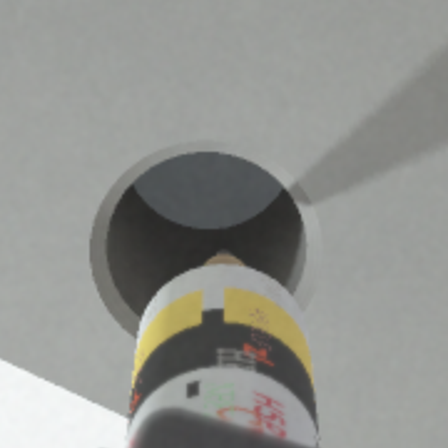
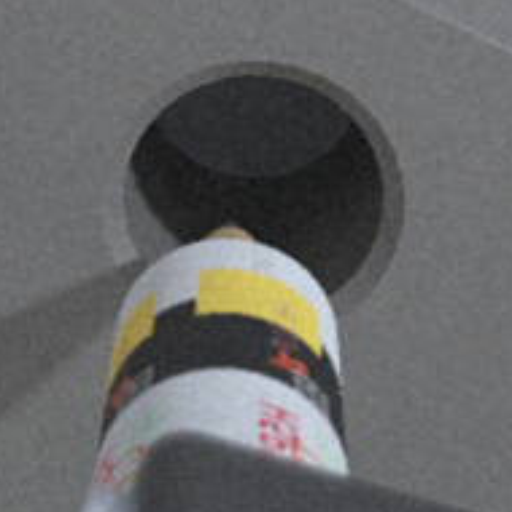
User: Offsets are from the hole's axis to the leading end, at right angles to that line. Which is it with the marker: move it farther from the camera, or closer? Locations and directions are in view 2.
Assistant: Move it closer to the camera, 1.0 mm.
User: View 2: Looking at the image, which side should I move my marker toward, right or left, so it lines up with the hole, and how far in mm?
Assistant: Right, 1.9 mm
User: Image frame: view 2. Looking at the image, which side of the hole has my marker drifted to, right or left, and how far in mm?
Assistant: Left, 1.9 mm
